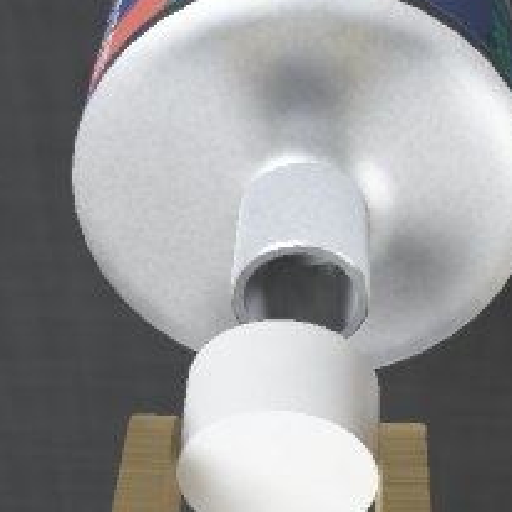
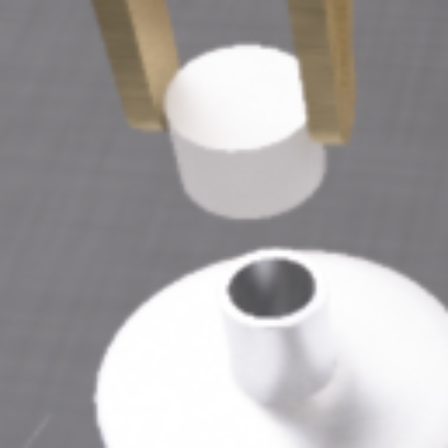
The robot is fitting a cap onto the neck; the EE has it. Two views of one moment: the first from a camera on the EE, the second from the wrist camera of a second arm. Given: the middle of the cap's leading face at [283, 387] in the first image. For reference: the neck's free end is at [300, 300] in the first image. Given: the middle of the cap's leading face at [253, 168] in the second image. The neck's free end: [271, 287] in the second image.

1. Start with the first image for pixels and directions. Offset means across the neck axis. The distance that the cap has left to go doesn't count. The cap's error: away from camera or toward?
Toward the camera.
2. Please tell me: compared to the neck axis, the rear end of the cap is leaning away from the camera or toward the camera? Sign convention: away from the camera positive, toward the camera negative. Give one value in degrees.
4
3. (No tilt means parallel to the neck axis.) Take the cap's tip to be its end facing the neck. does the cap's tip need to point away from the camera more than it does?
yes
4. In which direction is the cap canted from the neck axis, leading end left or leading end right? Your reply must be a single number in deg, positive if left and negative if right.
0
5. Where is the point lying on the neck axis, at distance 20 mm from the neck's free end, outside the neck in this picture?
[294, 425]
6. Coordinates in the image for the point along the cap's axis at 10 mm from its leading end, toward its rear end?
[278, 463]
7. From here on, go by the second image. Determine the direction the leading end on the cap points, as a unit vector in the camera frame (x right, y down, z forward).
[0.01, 0.55, 0.84]
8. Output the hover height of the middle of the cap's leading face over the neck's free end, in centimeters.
1.80
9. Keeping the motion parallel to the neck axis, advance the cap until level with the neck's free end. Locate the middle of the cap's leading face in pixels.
[268, 270]
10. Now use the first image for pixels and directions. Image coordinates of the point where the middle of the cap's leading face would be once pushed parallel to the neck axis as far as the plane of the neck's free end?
[289, 276]
